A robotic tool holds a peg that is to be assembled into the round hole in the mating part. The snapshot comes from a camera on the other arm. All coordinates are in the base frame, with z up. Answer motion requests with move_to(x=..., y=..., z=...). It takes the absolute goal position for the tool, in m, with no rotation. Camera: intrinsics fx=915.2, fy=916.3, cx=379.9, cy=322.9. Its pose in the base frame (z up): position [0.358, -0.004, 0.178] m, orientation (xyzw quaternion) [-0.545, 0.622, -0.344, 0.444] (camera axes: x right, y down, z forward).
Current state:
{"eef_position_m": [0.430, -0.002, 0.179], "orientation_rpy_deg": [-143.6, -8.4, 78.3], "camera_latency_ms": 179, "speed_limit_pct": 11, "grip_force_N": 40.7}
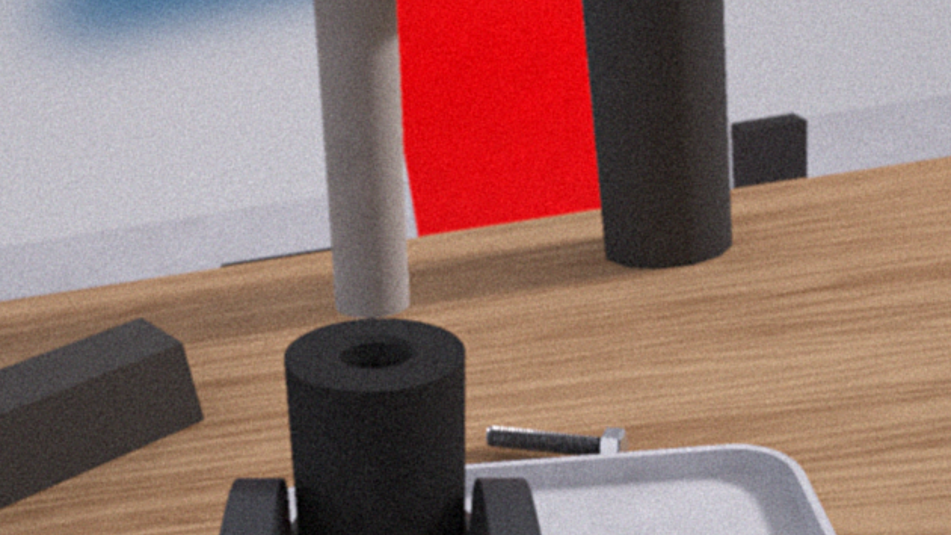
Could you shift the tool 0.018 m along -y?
move_to(x=0.430, y=-0.020, z=0.179)
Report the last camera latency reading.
179 ms
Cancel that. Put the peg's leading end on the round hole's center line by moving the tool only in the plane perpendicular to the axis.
move_to(x=0.443, y=-0.002, z=0.179)
